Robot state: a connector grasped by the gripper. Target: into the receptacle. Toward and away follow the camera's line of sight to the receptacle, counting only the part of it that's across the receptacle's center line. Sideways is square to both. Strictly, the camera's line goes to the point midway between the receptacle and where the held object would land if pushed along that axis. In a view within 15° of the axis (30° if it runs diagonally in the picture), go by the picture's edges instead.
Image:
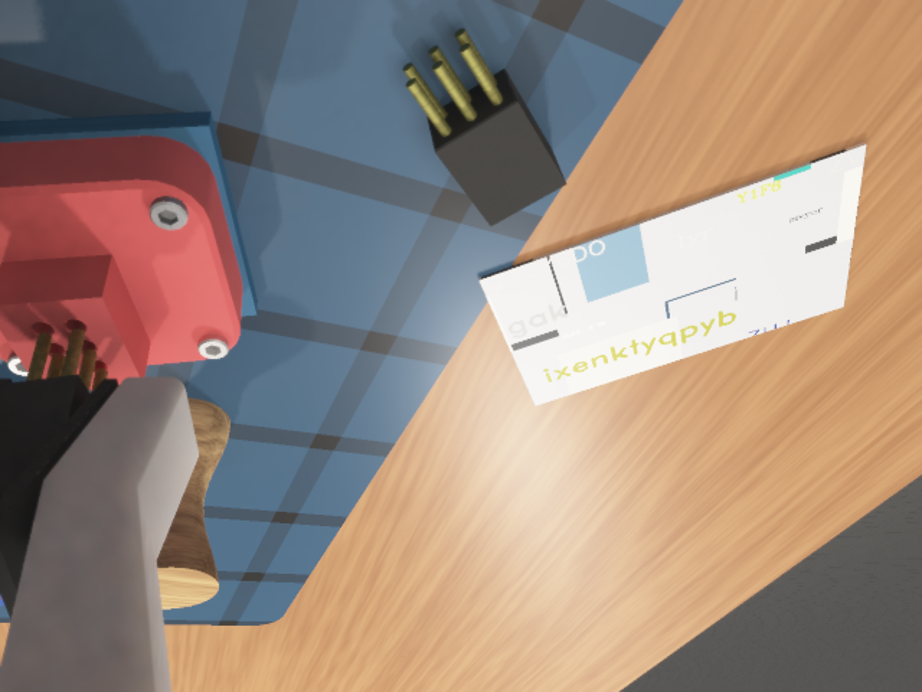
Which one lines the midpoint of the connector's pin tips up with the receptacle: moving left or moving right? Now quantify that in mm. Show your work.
Tip at (74,355), receptacle at (70,348)
Gap along the axis ≈ 1.3 mm
Pushed straight in, it lands at (75,349)
Its miss has a component of 5.5 px right
Scale that way ≈ 6.71 px/mm
Offset = 5.5 / 6.71 = 0.8 mm
Answer: left, 0.8 mm
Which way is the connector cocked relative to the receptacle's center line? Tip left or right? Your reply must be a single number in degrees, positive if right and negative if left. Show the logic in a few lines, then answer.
Tip at (74,355)
10 mm back along its center line: (63,403)
If it were straight, that would be at (62,402)
The difference has a component of 1.5 px right
At about 7.14 px/mm, that's 1.5 / 7.14 = 0.2 mm
Its rear end leans asin(0.2 / 10) = 1° that way, so its tip points left
Answer: -1
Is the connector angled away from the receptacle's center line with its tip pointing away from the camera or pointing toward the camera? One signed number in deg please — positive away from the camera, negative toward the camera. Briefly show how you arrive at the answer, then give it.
If it were straight, the connector would be seen about 51° from end-on
It's seen about 51° from end-on
Its rear end leans 51 - 51 = 0°
Answer: 0
